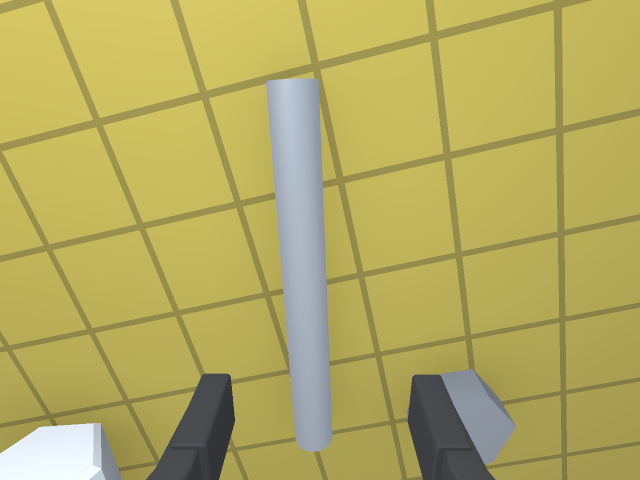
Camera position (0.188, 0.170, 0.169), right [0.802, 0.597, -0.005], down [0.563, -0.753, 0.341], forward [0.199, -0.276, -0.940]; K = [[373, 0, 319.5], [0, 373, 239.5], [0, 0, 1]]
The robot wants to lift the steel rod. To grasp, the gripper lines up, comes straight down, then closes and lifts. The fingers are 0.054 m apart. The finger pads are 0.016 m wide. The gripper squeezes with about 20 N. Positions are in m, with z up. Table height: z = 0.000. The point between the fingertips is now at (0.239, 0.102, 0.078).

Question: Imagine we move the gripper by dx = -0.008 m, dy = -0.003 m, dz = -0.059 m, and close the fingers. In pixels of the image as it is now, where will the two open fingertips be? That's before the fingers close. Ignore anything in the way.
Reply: (245, 297) and (364, 297)

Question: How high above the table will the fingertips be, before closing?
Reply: 0.019 m

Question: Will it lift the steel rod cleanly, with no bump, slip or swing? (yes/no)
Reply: no

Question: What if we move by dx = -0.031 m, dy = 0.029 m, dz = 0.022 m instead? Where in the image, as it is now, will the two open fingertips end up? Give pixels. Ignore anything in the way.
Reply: (159, 321) and (412, 322)

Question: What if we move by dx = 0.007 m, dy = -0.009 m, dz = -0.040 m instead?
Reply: (256, 349) and (385, 349)
